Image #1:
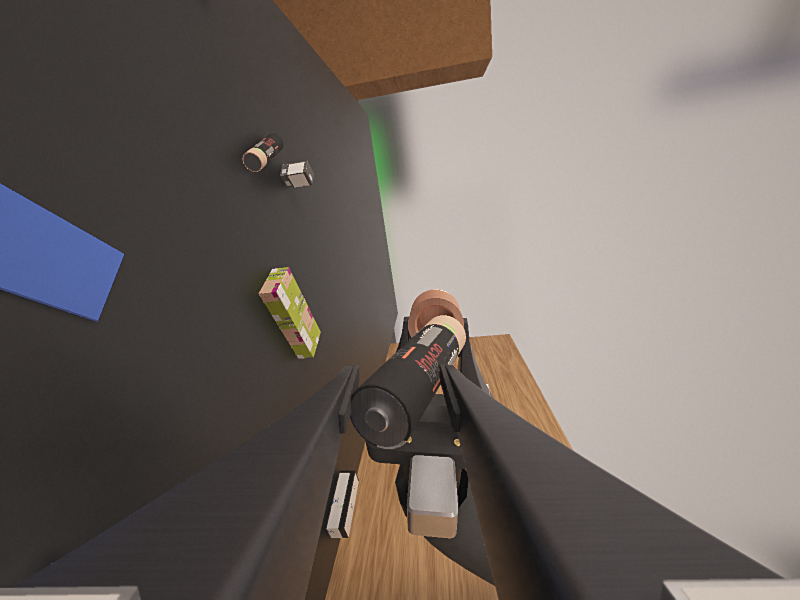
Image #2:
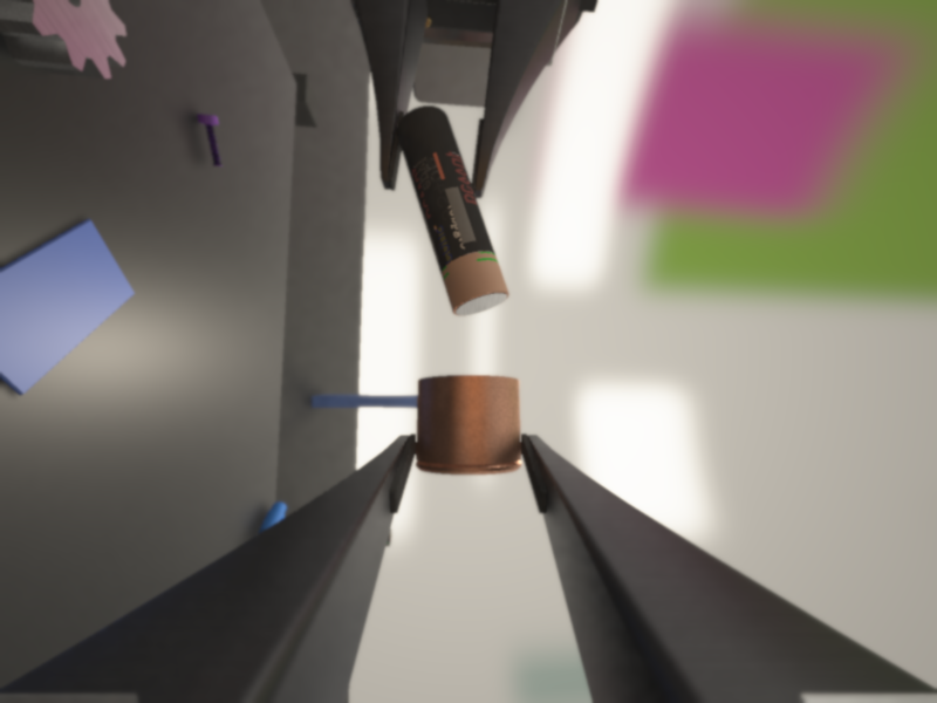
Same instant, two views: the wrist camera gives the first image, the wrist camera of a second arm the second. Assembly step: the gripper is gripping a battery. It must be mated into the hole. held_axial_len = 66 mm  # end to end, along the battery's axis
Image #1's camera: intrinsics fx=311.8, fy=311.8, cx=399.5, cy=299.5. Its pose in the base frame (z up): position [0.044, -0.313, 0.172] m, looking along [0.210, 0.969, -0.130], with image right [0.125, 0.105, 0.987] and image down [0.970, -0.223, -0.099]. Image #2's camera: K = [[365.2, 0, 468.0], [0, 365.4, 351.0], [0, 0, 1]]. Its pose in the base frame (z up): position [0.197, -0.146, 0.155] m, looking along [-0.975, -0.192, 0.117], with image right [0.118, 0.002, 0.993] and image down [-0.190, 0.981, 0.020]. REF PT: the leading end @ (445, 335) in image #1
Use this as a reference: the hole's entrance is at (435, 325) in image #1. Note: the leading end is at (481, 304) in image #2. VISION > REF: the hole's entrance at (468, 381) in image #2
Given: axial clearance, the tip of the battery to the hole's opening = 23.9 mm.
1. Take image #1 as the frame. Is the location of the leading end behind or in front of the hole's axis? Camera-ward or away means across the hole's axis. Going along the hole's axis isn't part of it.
In front
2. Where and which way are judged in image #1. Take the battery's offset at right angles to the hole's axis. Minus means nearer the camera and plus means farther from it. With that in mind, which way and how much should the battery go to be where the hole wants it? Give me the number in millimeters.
+2.6 mm
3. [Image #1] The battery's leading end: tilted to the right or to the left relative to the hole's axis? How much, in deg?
Right, 17°
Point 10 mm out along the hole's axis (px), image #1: (435, 331)
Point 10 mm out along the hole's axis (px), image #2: (468, 347)
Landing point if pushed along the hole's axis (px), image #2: (481, 382)
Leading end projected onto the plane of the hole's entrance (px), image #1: (443, 319)
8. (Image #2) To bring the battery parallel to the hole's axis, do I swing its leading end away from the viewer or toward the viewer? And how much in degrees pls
Toward, 1°
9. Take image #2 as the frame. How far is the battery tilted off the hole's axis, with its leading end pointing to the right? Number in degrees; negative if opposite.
17
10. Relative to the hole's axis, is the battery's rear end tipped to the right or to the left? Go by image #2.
Left
